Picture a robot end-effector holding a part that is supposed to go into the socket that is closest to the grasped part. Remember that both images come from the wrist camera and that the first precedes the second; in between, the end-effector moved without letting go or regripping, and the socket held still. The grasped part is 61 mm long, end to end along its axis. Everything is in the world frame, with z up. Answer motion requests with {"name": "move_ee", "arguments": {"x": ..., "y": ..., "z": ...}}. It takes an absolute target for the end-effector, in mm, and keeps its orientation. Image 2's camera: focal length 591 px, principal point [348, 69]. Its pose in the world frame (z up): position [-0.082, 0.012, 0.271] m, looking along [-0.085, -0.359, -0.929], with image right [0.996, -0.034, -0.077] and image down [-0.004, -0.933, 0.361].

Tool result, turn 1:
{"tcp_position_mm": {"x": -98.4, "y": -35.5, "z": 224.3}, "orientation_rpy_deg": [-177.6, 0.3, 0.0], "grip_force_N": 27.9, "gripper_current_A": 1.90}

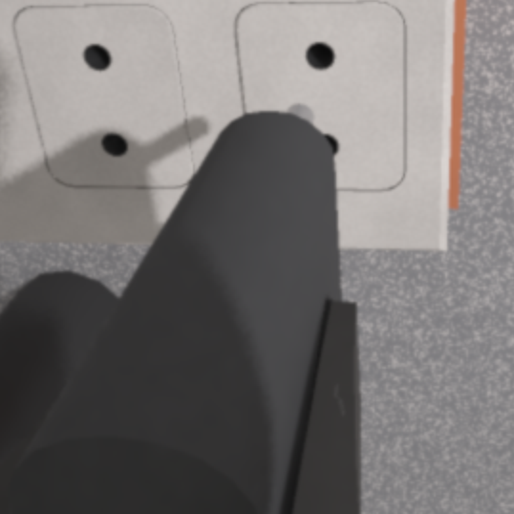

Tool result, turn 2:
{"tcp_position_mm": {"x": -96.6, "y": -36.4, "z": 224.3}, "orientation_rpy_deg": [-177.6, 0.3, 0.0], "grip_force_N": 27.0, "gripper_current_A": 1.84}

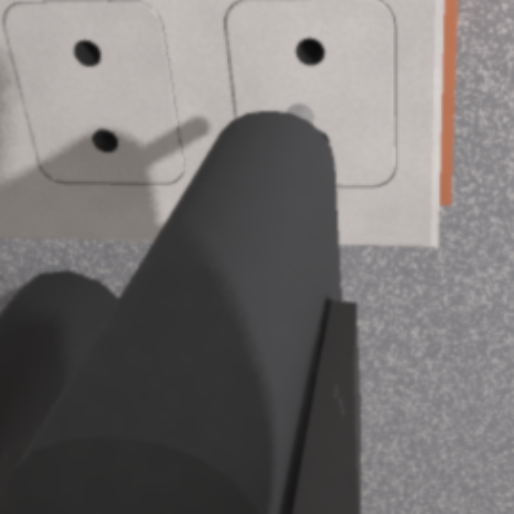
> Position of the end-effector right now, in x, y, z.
{"x": -96.6, "y": -36.4, "z": 224.3}
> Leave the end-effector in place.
{"name": "move_ee", "arguments": {"x": -96.6, "y": -36.4, "z": 224.3}}
